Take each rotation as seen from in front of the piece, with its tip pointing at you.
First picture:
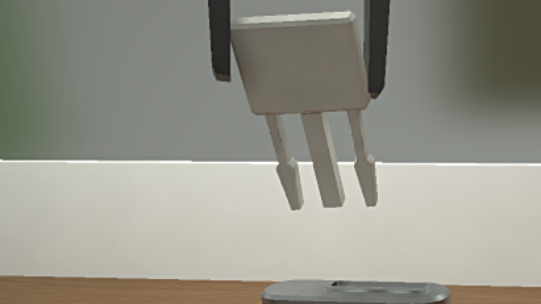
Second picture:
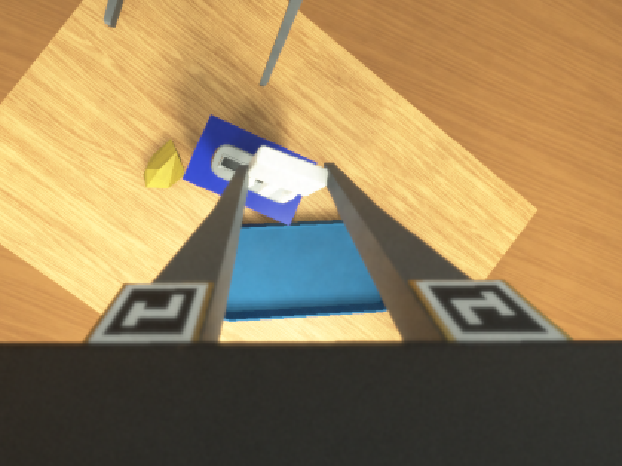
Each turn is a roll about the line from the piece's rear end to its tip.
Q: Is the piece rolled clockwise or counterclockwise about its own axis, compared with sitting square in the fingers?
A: counterclockwise
